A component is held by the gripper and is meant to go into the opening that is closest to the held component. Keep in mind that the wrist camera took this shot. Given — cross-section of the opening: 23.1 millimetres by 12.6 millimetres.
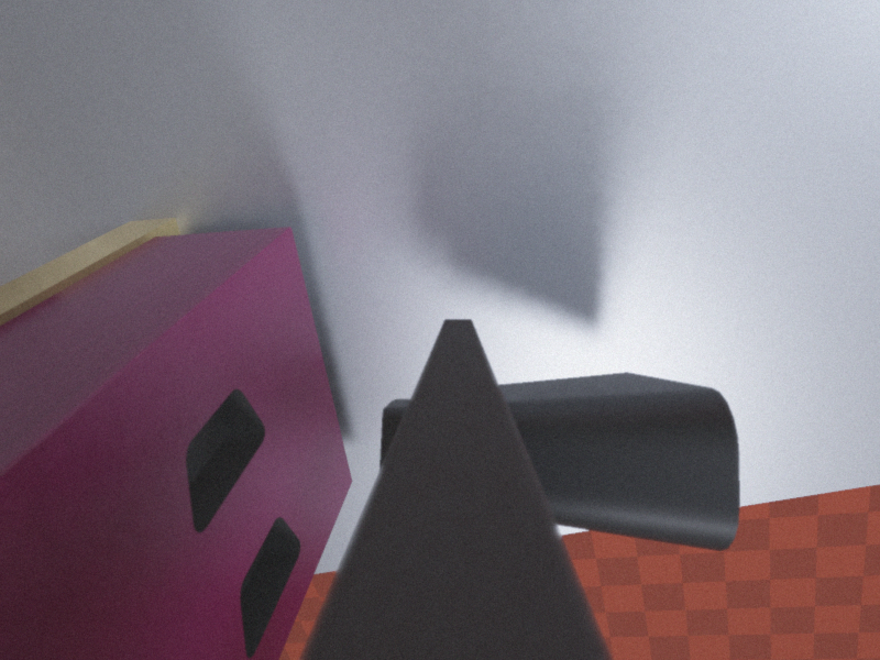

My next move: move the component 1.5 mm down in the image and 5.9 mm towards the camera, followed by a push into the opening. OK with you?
Not yet. Swing the component's rear end 10 degrees towards the camera, pivoting on its leading end. Turn it 28 degrees counterclockwise, as seen from its rear end. Then make that move, and guide it straight in.
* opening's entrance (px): (225, 449)
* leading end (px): (387, 438)
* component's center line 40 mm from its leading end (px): (655, 441)
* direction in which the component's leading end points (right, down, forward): [-1.00, -0.01, 0.03]
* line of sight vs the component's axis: 83 degrees
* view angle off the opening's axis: 59 degrees
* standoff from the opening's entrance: 23.4 mm
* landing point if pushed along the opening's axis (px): (245, 439)
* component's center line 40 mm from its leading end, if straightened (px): (666, 438)
